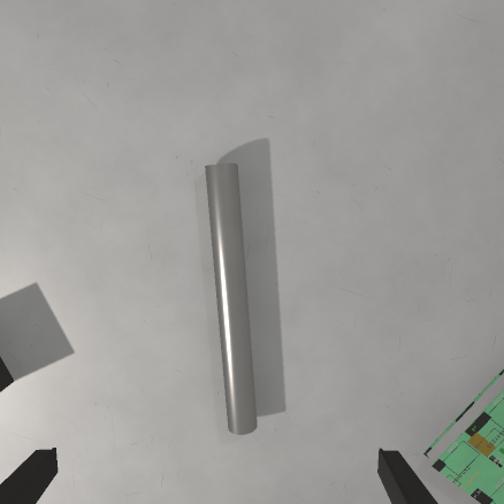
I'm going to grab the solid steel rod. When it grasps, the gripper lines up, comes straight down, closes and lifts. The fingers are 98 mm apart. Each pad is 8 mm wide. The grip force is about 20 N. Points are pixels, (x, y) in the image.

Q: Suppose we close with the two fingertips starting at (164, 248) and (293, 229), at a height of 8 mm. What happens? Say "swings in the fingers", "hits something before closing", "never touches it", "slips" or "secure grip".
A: swings in the fingers
